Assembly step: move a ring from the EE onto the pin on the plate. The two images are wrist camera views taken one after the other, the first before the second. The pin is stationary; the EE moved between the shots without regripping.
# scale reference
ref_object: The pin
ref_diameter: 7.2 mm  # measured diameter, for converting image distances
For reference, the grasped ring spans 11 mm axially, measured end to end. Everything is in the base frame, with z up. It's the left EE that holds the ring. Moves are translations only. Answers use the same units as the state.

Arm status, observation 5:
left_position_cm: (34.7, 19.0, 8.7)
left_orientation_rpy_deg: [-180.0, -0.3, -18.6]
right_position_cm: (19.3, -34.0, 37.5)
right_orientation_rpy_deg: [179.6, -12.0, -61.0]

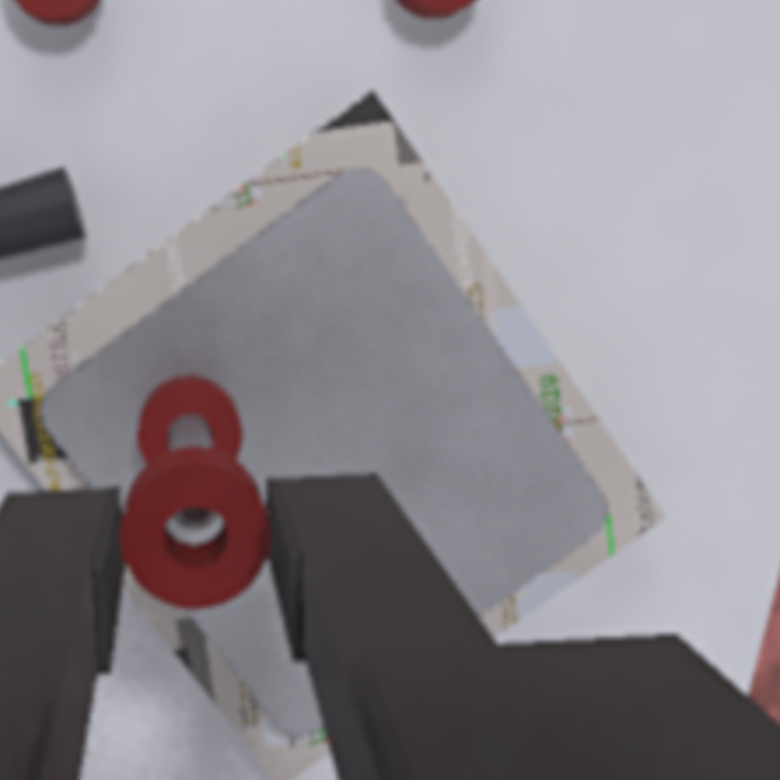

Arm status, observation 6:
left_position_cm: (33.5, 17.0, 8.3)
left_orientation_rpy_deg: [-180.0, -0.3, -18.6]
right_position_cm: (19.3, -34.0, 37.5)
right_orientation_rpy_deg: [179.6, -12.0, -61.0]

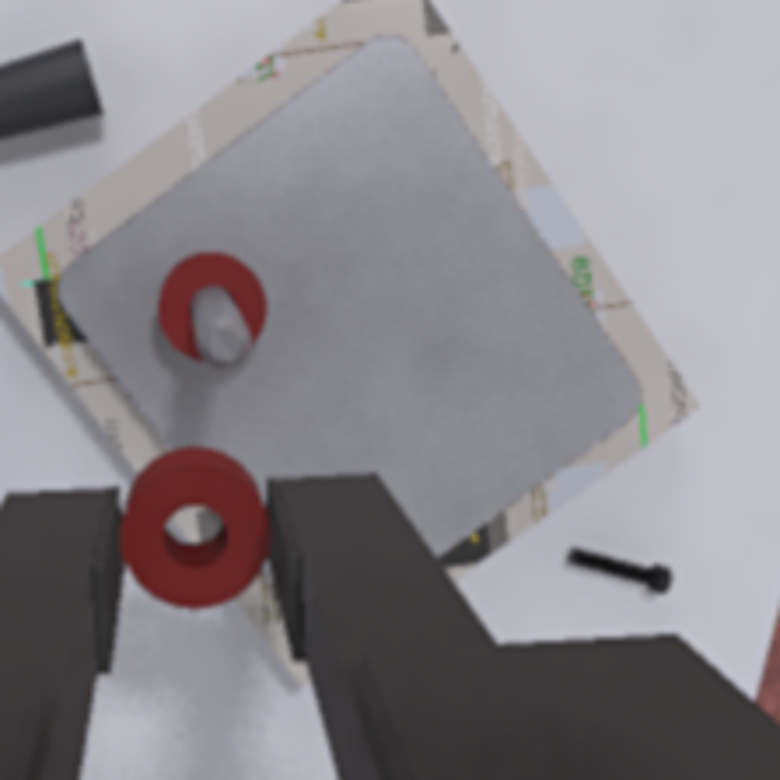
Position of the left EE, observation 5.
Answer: (34.7, 19.0, 8.7)
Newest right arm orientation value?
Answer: [179.6, -12.0, -61.0]
